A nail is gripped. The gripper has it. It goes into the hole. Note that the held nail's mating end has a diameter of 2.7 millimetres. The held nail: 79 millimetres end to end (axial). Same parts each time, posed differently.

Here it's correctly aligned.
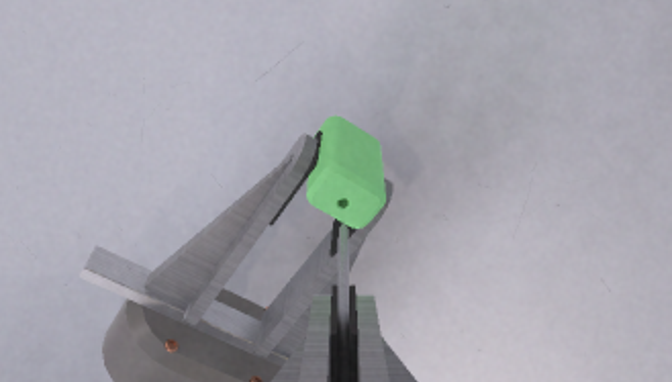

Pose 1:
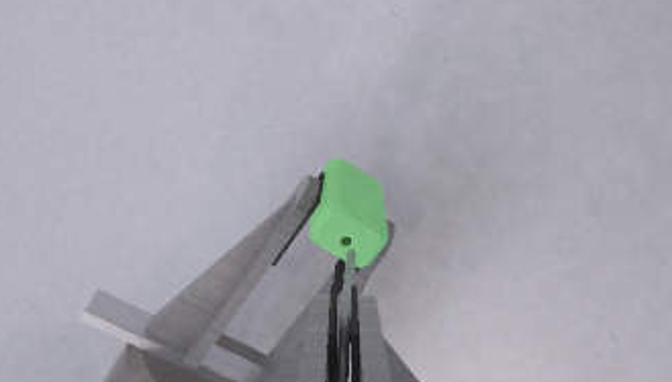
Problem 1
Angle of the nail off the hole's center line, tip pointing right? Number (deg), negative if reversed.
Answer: 2

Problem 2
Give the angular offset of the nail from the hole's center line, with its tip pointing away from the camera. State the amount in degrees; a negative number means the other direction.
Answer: 7
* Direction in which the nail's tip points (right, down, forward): [0.04, -0.37, 0.93]
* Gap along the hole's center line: 5.1 mm

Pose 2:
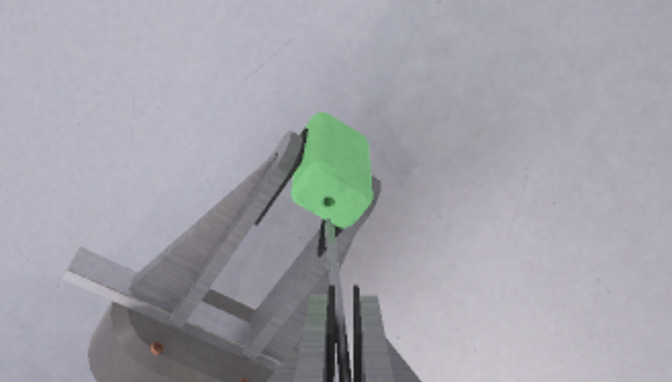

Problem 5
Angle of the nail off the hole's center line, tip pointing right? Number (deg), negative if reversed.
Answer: -4

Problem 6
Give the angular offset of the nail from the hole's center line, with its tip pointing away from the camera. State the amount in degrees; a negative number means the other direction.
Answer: -2
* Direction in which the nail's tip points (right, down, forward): [-0.08, -0.59, 0.81]
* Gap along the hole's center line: 5.6 mm

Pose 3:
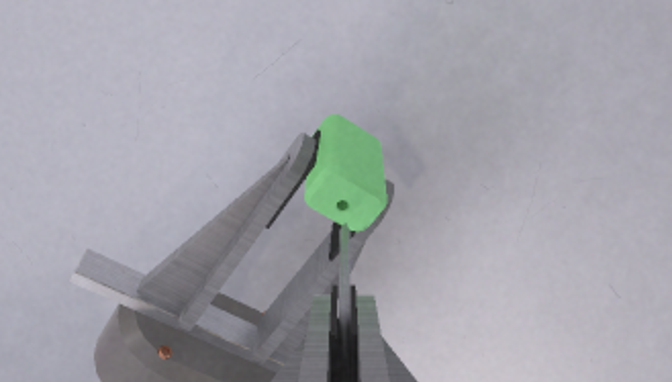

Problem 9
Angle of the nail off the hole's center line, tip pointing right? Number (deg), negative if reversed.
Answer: 0

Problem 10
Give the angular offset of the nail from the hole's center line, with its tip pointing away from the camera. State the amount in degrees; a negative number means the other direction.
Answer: 0
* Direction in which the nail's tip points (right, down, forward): [0.01, -0.55, 0.83]
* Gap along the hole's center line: 2.5 mm

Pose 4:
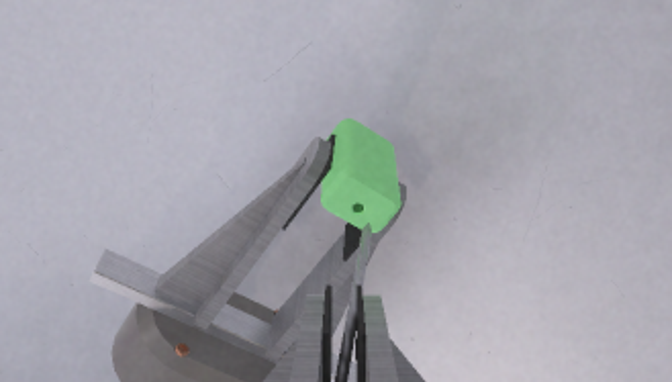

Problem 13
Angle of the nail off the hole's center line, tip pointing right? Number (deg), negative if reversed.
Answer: 7

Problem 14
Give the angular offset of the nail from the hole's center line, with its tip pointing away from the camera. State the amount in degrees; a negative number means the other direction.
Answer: 0
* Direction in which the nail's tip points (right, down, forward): [0.12, -0.56, 0.82]
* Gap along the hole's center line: 7.4 mm

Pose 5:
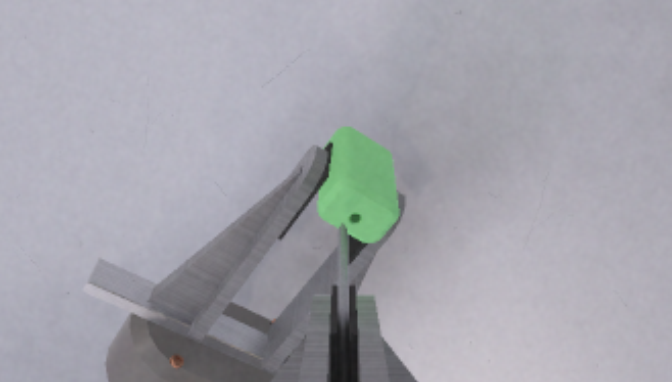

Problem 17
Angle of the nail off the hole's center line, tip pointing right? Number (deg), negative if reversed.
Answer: 0

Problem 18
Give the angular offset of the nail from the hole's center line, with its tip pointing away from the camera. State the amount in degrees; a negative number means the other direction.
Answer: 0
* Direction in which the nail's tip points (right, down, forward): [-0.01, -0.55, 0.83]
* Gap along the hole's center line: 2.1 mm

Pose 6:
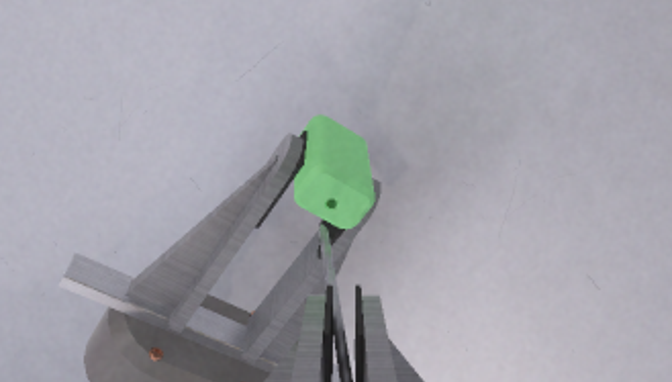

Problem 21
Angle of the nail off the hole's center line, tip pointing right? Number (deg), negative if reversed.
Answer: -4

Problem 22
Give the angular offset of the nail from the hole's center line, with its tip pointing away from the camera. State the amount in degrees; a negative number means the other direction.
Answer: 0
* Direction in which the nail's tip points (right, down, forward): [-0.11, -0.55, 0.83]
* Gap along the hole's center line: 6.1 mm
